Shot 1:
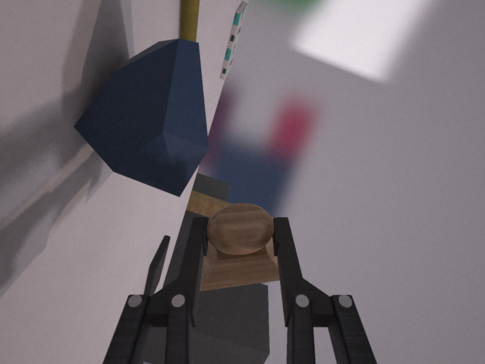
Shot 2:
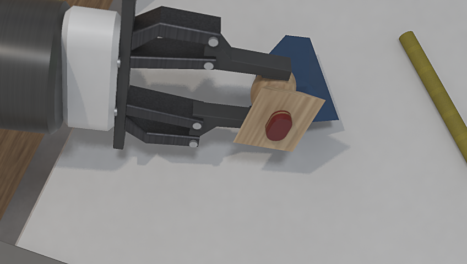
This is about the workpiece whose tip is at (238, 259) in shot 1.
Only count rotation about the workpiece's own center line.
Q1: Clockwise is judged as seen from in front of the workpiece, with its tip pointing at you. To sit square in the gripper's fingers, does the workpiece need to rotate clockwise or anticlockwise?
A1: Anticlockwise

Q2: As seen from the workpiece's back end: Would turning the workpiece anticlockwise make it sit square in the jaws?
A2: No
